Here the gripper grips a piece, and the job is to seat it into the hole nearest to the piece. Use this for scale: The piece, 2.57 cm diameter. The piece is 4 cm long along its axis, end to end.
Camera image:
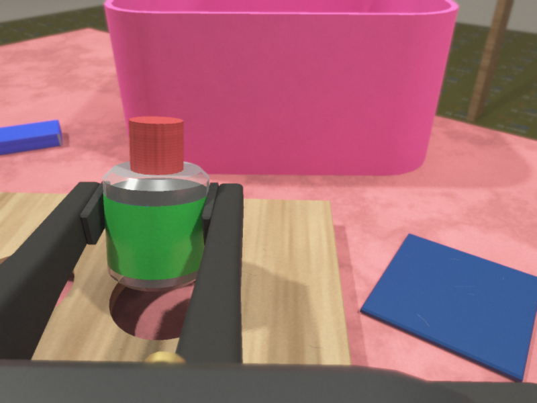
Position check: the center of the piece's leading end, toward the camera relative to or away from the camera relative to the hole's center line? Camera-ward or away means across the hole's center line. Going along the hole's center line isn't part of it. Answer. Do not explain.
away
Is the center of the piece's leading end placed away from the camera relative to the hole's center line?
yes
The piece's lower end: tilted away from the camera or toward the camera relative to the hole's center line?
toward
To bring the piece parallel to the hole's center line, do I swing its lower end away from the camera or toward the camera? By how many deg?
away, 15°
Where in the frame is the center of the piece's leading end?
[159, 271]
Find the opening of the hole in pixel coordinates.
[169, 293]
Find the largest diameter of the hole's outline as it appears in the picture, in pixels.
120 px
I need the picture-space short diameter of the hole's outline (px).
81 px
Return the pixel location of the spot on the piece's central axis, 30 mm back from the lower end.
[157, 160]
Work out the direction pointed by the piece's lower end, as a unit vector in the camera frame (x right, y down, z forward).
[-0.05, 0.95, 0.30]
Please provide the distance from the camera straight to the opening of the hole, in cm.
13.1 cm
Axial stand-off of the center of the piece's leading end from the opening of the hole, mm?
8 mm
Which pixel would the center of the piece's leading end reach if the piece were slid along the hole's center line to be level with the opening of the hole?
[162, 293]
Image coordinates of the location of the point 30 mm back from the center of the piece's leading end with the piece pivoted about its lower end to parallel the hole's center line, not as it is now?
[142, 173]
